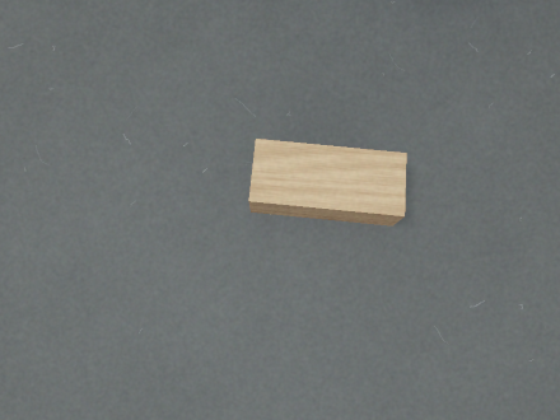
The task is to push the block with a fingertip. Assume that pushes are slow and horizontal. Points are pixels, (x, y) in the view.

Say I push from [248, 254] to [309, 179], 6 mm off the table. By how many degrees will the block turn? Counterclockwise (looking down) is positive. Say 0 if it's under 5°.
-38
